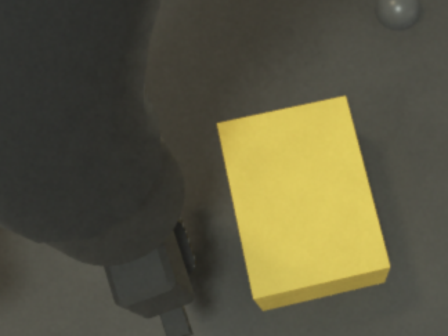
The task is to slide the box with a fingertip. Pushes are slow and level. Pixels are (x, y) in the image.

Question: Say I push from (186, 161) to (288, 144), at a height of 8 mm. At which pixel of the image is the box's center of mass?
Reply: (303, 205)

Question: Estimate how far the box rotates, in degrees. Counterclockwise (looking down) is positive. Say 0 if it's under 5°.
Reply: -36
